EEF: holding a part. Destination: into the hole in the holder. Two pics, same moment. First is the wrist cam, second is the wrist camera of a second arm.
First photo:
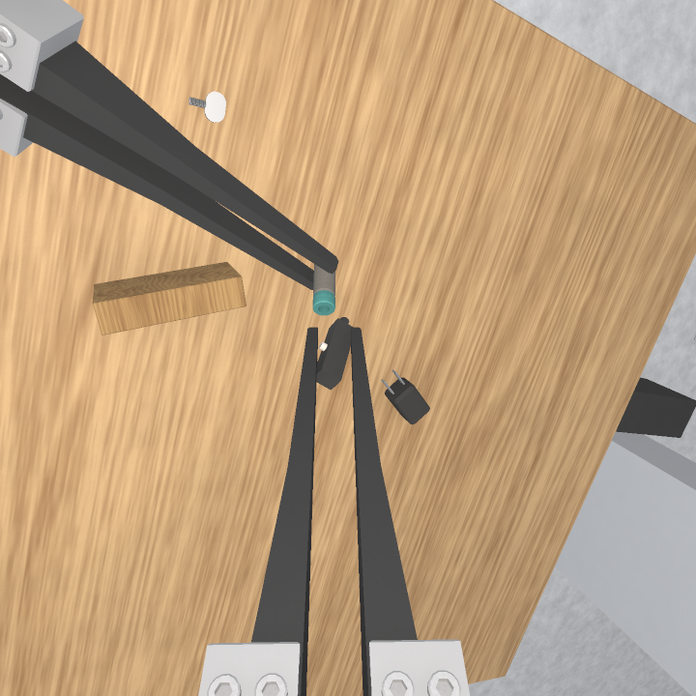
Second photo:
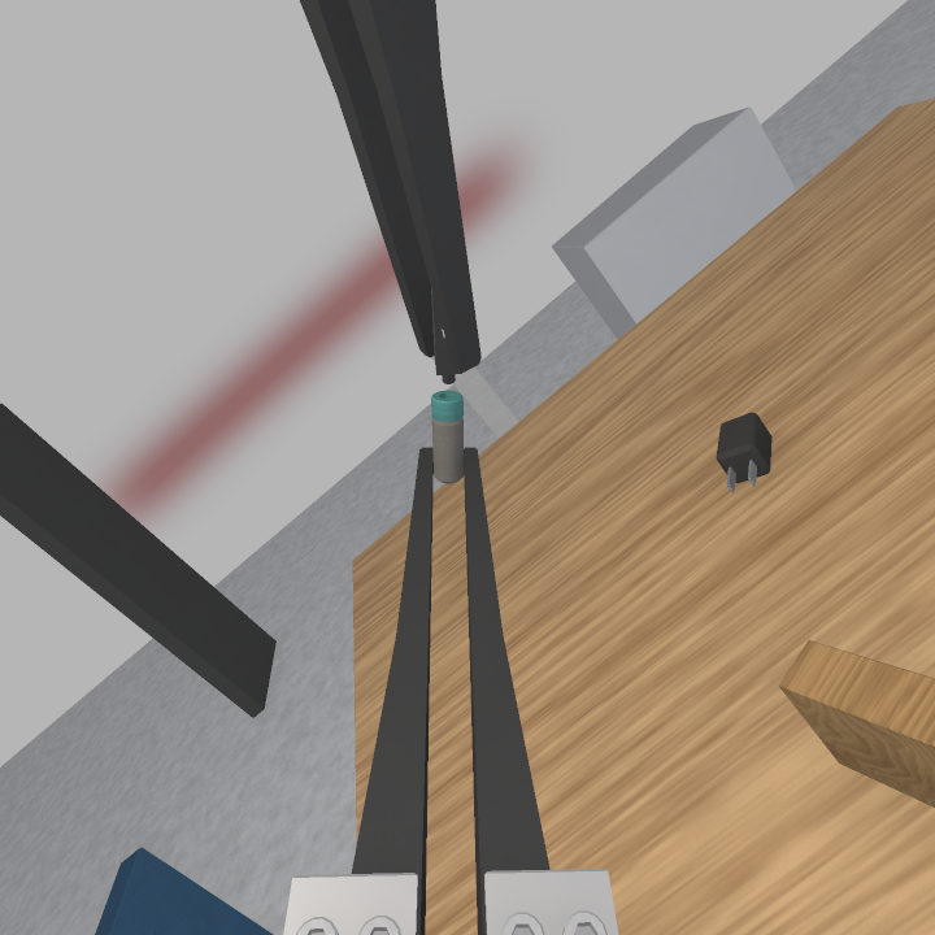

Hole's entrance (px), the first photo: (323, 309)
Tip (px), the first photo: (344, 320)
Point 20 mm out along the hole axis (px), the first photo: (323, 353)
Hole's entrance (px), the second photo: (447, 395)
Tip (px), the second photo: (448, 380)
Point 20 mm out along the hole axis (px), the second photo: (445, 318)
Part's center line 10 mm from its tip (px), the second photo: (447, 348)
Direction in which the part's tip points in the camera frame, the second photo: [0.01, 0.74, 0.68]
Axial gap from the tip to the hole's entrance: 0.5 mm
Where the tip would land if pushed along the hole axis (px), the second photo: (448, 382)
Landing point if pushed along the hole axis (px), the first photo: (344, 319)
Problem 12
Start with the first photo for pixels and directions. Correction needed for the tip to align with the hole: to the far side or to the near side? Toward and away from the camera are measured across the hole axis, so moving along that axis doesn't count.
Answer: Near side
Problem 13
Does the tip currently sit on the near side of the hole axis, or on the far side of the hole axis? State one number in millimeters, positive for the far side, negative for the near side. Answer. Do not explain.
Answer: +5.7
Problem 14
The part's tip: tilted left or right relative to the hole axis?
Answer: Right
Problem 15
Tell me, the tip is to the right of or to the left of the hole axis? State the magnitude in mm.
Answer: 7.6 mm right
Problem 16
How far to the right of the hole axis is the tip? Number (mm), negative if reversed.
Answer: +7.6
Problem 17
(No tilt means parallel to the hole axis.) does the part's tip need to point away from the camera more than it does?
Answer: no
